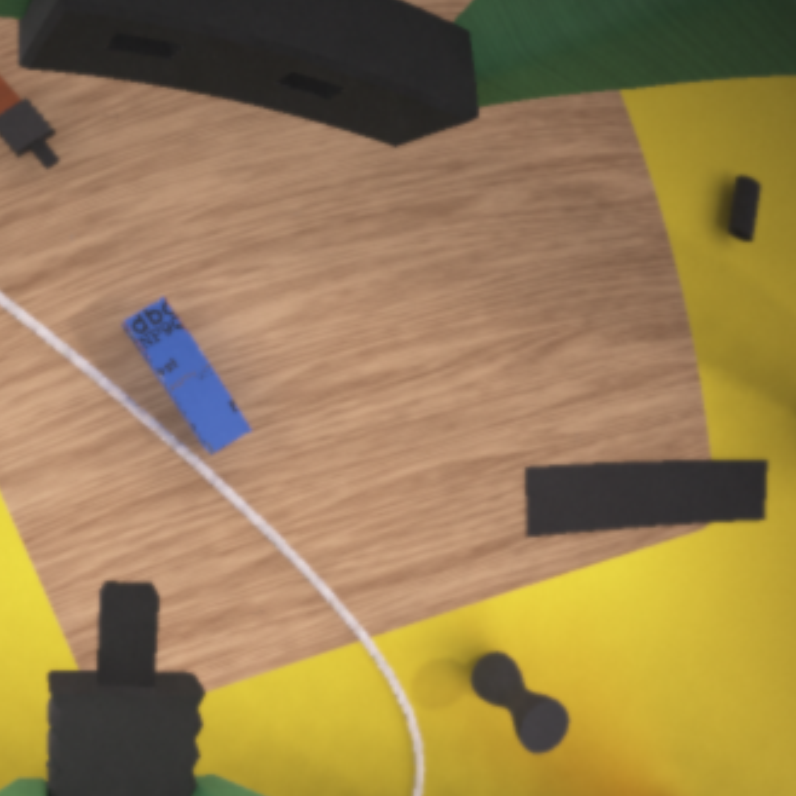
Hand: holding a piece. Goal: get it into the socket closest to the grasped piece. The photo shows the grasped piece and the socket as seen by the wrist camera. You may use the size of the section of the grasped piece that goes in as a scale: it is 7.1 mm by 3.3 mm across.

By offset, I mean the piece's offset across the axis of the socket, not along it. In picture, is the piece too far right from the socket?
No

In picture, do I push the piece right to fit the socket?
Yes

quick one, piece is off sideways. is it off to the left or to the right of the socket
to the left

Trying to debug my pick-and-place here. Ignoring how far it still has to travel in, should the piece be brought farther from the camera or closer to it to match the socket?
Closer
